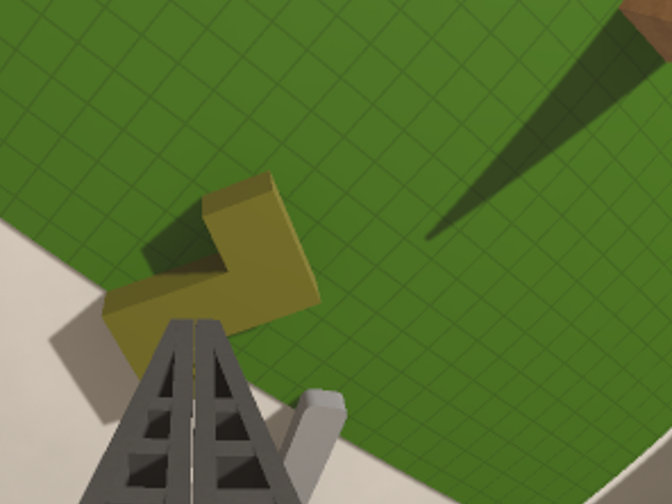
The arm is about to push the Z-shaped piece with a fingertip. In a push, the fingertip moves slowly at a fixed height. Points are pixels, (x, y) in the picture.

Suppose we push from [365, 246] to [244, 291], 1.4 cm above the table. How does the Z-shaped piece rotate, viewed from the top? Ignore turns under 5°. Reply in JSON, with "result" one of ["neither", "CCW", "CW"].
{"result": "neither"}
